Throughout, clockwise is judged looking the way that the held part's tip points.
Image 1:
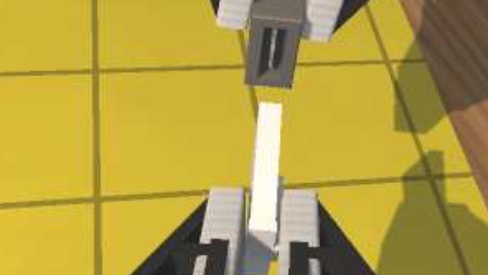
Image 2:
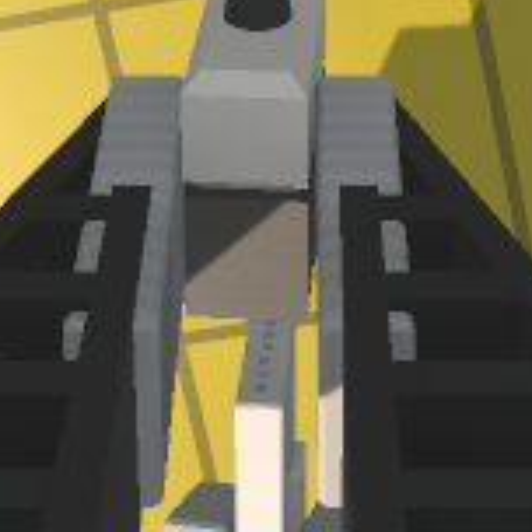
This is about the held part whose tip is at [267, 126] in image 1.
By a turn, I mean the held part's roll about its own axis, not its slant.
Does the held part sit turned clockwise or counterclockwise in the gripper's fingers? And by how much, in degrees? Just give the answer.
5 degrees clockwise

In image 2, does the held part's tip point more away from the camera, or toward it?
Toward
